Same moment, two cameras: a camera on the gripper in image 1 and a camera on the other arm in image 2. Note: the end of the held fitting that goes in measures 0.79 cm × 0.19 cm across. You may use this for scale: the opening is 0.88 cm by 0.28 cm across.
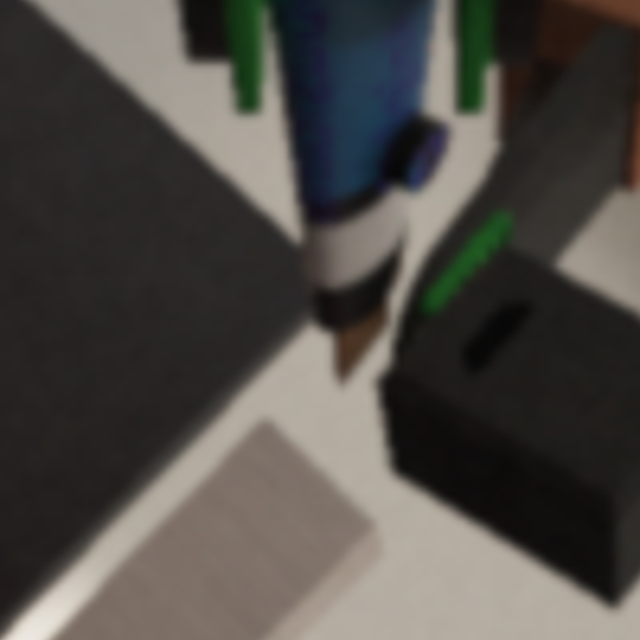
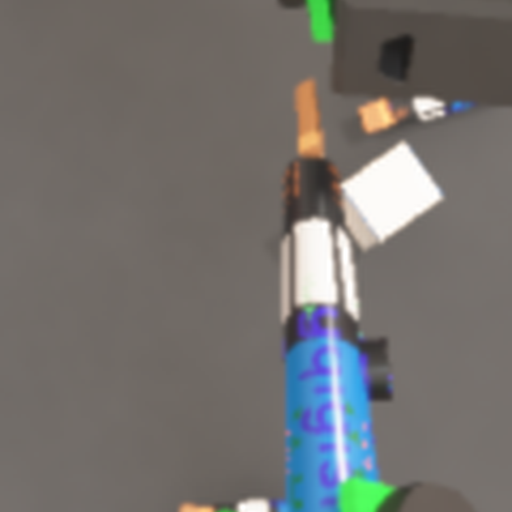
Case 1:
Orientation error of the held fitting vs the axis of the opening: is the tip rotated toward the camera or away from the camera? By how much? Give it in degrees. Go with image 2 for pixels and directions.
2° away

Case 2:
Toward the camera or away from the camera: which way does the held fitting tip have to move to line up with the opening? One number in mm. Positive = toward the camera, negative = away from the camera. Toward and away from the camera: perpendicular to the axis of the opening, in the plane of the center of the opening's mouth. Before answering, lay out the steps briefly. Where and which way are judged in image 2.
Image 2: tip at [308, 98], opening at [395, 59]
Image 1: tip at [357, 351], opening at [492, 334]
Let g be the gap along the axis, d the offset away from image 2's camera, and s the offset to the right in image 2
s ≈ -8.2 mm
In image 2 it looks 4.3 mm out along the axis: 0.85 g + 0.52 d + 0.02 s = 4.3
In image 1 it looks -0.6 mm out along the axis: 0.6 g - 0.62 d - 0.5 s = -0.6
Solving: g = 0.4 mm, d = 8.0 mm
So: 8.0

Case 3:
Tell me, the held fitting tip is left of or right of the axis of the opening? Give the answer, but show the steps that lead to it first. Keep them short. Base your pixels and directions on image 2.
Tip at [308, 98], opening at [395, 59]
Gap along the axis ≈ 0.3 mm
Pushed straight in, it lands at [308, 96]
Its miss has a component of 84.3 px left
Scale that way ≈ 10.27 px/mm
Offset = 84.3 / 10.27 = 8.2 mm
So: Left

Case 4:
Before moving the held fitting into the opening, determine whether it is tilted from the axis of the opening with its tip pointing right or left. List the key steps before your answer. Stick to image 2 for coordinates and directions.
Tip at [308, 98]
30 mm back along its center line: [325, 379]
If it were straight, that would be at [288, 383]
The difference has a component of 36.7 px right
At about 10.86 px/mm, that's 36.7 / 10.86 = 3.4 mm
Its back end leans asin(3.4 / 30) = 7° that way, so its tip points left
So: Left
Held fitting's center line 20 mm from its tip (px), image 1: [358, 205]
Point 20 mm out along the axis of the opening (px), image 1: [479, 178]
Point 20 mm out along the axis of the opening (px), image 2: [386, 250]
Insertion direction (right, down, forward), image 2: [0.02, -0.98, 0.20]
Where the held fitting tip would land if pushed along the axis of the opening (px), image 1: [357, 353]

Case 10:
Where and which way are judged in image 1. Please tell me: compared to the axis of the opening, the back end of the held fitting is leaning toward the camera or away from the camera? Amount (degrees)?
3° toward

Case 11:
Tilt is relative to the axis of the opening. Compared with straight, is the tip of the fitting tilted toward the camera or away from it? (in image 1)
The tip is tilted 3° away from the camera.
